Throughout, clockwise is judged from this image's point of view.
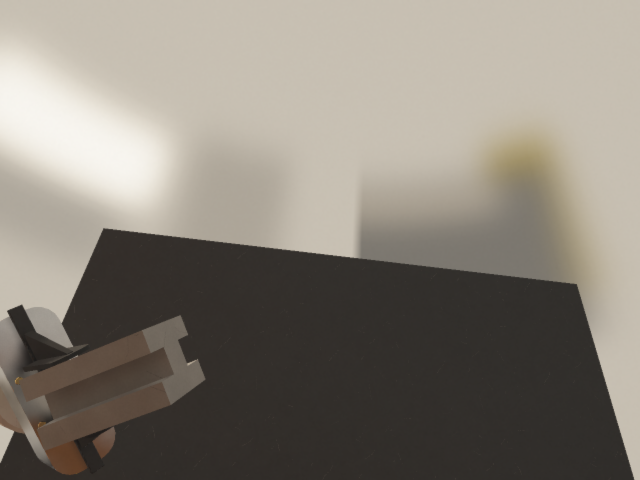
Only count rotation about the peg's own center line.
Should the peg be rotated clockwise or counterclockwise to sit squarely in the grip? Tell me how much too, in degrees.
7° counterclockwise

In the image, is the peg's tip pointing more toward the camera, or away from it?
Toward
